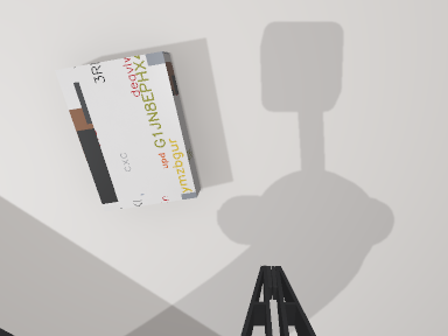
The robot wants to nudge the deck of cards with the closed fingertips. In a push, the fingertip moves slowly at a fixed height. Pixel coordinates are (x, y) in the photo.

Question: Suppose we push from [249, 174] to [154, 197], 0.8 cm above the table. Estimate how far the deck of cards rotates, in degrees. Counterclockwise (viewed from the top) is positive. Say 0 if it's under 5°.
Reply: -30
